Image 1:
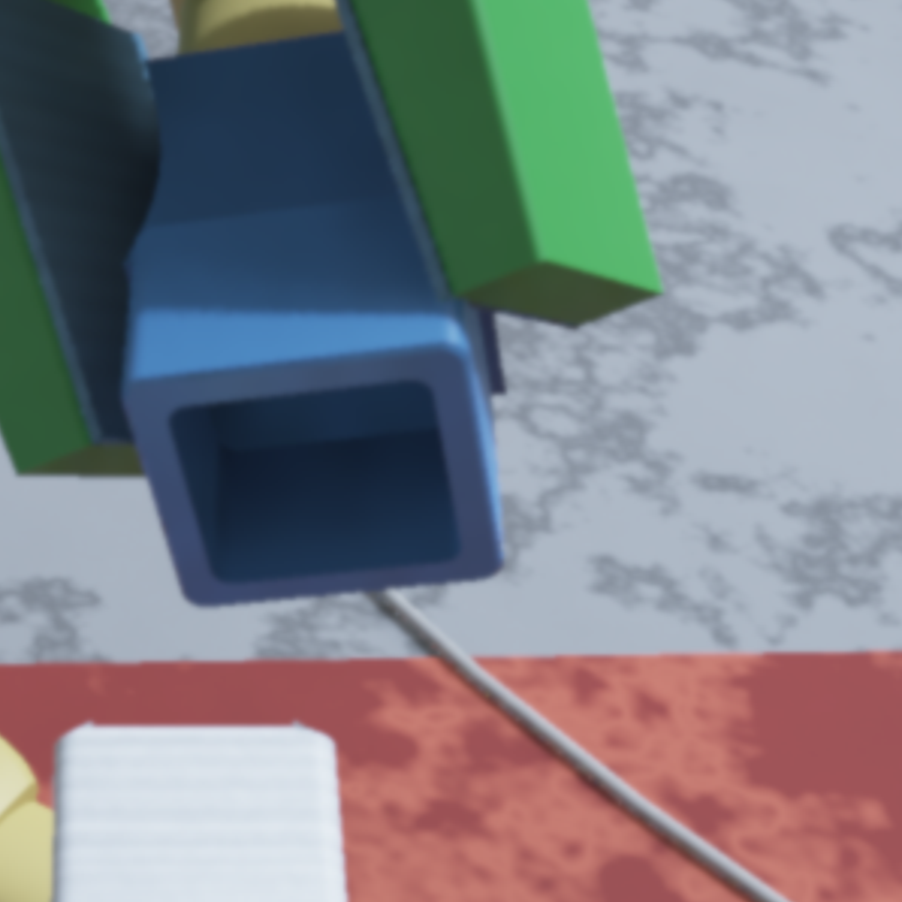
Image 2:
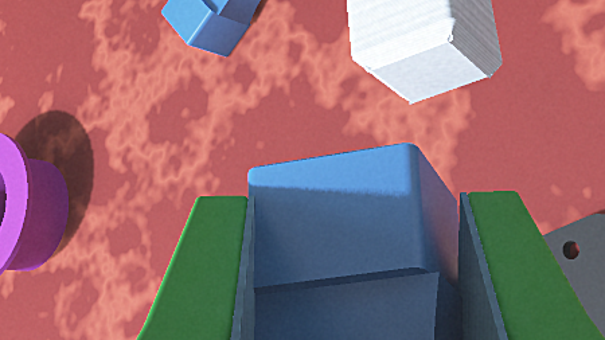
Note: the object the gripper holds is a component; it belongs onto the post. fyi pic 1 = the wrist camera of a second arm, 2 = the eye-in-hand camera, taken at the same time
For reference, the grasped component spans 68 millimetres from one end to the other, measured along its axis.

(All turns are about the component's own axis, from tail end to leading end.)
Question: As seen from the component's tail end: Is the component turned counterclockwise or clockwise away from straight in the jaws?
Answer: counterclockwise
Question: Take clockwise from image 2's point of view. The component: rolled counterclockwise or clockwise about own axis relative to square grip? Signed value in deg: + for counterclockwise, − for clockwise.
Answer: 19.8
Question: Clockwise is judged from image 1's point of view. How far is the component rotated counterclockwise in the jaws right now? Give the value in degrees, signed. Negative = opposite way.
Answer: -19.8
